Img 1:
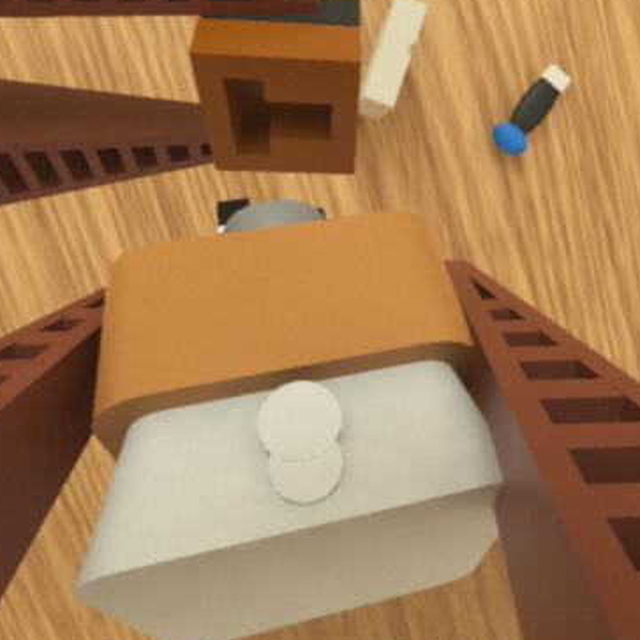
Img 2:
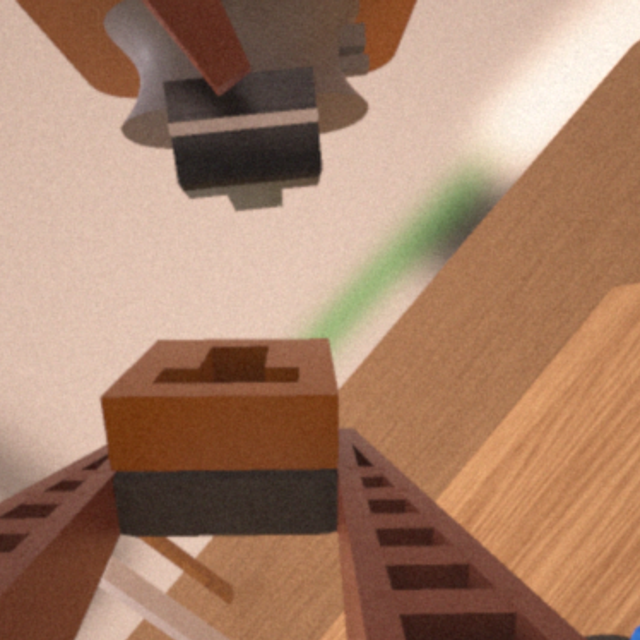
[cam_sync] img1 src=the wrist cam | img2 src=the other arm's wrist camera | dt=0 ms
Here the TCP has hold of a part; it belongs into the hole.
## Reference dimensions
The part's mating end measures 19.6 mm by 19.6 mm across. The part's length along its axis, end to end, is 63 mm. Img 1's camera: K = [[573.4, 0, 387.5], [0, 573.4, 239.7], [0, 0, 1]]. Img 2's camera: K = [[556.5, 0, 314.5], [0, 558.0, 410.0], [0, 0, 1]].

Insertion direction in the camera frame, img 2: [0.00, 0.93, 0.36]

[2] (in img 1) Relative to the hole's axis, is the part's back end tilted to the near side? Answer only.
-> Yes

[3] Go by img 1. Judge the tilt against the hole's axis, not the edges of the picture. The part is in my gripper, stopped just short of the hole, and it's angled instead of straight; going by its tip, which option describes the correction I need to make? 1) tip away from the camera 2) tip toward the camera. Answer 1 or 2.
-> 2
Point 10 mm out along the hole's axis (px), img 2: (230, 302)

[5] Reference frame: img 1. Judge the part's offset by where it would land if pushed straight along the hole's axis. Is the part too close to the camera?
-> No.

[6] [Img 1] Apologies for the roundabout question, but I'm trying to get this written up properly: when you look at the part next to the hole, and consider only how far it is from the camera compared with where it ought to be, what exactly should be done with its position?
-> Move it closer to the camera
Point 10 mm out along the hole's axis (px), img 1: (277, 154)
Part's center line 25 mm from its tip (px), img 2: (233, 16)

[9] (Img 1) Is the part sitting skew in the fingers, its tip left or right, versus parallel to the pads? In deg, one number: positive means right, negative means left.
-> -11
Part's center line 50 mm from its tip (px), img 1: (311, 479)

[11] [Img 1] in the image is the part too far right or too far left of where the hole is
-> too far right

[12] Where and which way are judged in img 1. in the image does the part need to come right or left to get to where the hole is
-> left
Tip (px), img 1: (275, 228)
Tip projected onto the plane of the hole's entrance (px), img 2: (262, 361)
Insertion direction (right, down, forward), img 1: [-0.03, -0.81, 0.58]
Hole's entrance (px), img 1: (281, 121)

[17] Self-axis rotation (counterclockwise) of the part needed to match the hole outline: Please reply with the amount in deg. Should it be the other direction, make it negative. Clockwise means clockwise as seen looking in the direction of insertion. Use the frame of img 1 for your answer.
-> -2
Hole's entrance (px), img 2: (233, 362)
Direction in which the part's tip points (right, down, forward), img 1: [-0.23, -0.74, 0.63]

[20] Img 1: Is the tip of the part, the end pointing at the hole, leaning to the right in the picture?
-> No

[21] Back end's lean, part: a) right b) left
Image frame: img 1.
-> a
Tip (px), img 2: (255, 197)
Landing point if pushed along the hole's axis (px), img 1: (284, 136)

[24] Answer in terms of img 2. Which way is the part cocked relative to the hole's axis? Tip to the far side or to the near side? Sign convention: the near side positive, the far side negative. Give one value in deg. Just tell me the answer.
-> +11

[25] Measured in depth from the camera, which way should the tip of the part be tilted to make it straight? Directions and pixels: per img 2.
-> Away from the camera
